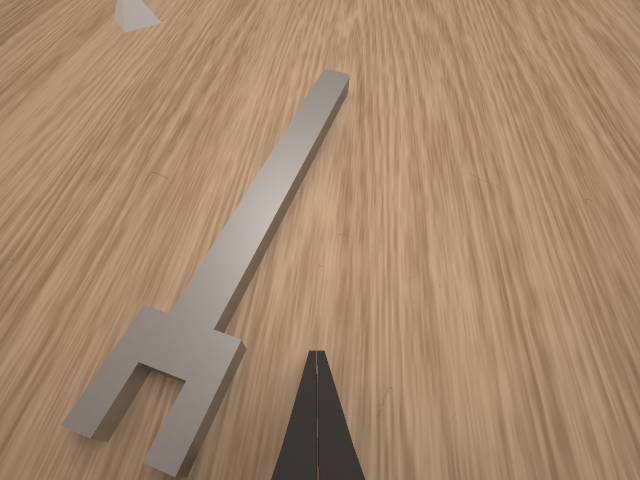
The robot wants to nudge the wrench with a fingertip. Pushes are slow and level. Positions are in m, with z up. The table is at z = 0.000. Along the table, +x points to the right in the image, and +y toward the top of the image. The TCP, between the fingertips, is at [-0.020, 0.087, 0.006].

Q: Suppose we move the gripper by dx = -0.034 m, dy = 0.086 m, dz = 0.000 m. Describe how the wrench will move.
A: It slides along with almost no turn.

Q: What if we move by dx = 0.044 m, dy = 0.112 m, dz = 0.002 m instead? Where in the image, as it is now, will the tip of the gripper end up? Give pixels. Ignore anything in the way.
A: [400, 144]

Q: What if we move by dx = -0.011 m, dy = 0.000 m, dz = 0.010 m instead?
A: [283, 353]

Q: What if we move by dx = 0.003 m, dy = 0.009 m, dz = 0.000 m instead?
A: [326, 337]
